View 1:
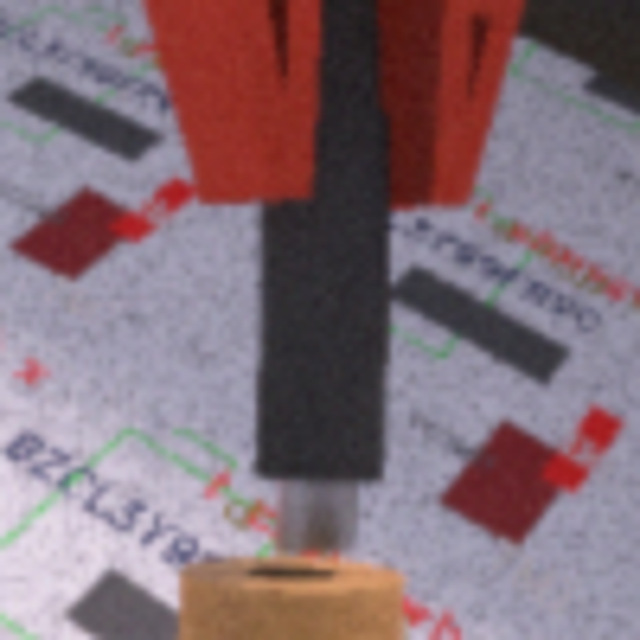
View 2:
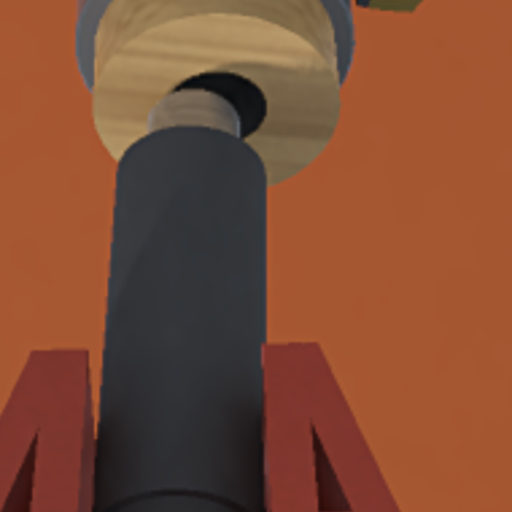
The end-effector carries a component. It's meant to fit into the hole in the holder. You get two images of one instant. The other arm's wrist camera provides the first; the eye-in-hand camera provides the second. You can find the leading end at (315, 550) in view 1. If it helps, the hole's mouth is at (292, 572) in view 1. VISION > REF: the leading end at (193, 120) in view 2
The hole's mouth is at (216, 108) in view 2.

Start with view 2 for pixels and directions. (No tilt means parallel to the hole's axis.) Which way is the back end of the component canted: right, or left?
It's canted left.
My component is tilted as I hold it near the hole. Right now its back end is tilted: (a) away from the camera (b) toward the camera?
a
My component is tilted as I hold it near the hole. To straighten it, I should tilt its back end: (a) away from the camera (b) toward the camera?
b
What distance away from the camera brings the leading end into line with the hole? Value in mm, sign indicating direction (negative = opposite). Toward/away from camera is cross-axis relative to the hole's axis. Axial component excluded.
0.5
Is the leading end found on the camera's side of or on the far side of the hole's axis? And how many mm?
camera's side, 0.5 mm
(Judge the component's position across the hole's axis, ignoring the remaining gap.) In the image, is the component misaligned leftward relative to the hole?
Yes
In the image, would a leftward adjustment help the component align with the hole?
No
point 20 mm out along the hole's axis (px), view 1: (298, 312)
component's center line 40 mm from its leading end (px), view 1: (323, 38)
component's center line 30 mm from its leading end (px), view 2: (180, 485)
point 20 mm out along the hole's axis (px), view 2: (222, 323)
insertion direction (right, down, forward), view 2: [-0.02, -0.64, 0.77]
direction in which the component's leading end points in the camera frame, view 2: [0.01, -0.67, 0.74]
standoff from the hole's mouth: 1.8 mm
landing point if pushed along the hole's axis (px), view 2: (193, 103)
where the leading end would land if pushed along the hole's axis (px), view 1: (314, 573)
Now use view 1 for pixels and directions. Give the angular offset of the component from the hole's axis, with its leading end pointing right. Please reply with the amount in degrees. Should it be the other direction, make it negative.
-1
